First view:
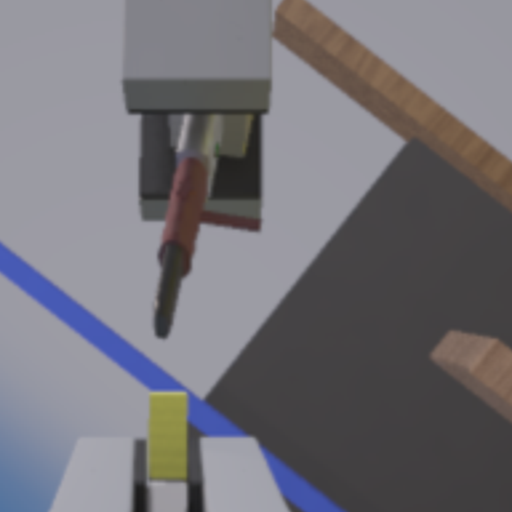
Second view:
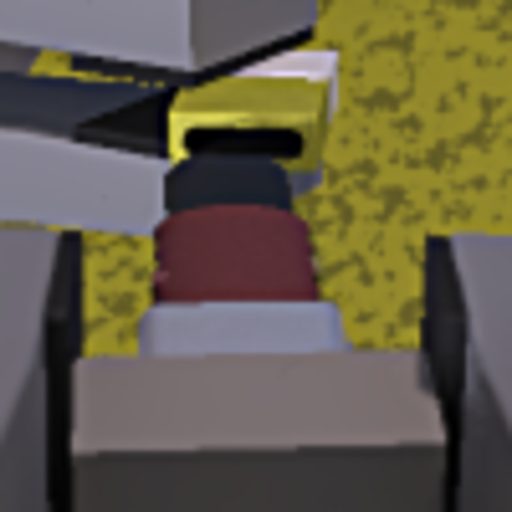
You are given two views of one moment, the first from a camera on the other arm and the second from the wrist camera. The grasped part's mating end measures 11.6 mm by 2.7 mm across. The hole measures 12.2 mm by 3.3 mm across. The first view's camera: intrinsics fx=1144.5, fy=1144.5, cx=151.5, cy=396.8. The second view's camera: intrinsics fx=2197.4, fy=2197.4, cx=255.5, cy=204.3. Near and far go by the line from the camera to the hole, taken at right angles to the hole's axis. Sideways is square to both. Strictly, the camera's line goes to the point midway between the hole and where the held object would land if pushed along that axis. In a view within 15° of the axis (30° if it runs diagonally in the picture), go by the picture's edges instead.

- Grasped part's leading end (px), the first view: [160, 327]
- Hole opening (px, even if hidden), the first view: [169, 400]
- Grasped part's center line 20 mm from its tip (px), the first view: [184, 217]
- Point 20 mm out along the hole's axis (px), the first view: [170, 277]
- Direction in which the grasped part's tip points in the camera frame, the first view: [-0.20, 0.92, -0.33]
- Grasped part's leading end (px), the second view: [225, 166]
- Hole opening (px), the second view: [243, 143]
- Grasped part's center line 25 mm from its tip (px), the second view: [239, 312]
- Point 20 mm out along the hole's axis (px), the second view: [215, 212]
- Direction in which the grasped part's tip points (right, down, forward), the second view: [-0.06, -0.50, 0.86]
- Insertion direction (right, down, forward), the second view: [0.12, -0.34, 0.93]
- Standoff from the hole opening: 11.7 mm
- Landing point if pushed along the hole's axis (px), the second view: [241, 128]
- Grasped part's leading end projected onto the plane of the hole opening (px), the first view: [159, 399]
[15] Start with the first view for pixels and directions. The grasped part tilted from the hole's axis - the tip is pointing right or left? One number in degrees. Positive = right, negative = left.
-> -10
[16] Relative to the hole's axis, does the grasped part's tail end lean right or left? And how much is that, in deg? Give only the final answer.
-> 10 deg right
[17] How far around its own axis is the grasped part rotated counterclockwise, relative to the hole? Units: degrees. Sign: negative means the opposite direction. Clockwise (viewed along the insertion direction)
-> -2
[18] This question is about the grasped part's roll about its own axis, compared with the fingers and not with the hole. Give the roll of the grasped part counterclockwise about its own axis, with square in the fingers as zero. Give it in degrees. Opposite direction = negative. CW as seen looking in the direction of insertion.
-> 0
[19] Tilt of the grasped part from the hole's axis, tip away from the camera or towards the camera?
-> Towards
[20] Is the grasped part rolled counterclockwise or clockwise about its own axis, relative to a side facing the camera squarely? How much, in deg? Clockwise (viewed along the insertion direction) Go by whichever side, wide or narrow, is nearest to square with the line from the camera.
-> 7 deg clockwise
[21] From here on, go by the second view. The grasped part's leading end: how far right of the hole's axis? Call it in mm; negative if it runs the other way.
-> -0.7
